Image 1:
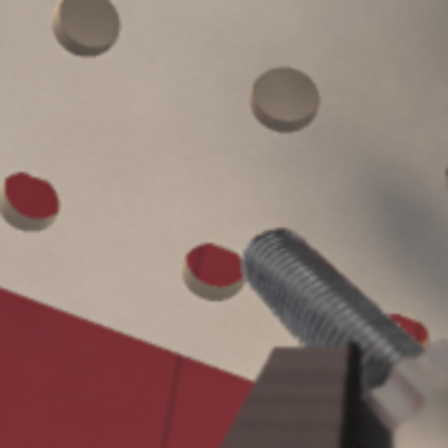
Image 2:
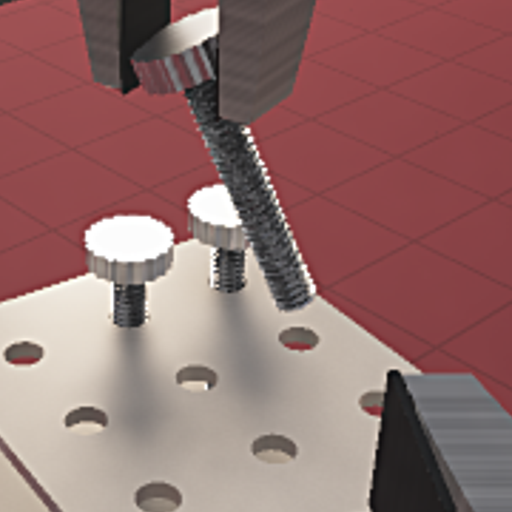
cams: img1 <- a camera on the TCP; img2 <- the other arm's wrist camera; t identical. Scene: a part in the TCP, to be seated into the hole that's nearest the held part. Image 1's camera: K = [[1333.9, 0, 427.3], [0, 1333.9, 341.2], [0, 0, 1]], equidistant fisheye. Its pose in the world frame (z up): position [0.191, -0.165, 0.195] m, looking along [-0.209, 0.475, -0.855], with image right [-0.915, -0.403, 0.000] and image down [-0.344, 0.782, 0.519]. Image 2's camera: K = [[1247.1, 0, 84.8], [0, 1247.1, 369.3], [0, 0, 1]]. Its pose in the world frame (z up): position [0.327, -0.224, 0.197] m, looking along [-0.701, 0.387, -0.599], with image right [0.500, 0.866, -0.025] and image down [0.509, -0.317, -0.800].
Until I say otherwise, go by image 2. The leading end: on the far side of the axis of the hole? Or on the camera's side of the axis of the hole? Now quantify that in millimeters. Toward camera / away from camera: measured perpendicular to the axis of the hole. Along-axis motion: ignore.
far side, 7 mm
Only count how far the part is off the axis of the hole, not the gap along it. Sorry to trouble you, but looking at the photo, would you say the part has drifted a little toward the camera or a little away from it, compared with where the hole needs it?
away
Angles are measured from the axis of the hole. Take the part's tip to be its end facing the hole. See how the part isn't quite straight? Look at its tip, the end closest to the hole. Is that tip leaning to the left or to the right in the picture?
Right
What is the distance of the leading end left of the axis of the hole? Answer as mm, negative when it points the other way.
-2
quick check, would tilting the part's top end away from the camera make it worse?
yes
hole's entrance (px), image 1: (284, 100)
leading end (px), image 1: (274, 260)
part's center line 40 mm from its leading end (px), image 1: (418, 407)
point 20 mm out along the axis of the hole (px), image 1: (267, 163)
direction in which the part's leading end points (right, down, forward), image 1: [-0.39, -0.35, 0.85]
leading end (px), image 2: (296, 301)
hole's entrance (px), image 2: (274, 449)
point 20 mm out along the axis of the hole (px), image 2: (281, 366)
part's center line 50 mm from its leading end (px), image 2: (192, 57)
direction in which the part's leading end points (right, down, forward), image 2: [0.42, 0.79, 0.44]
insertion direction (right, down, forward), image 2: [0.02, 0.80, 0.60]
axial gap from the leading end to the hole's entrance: 30 mm
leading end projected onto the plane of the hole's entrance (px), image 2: (285, 427)
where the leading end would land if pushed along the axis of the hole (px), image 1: (298, 151)
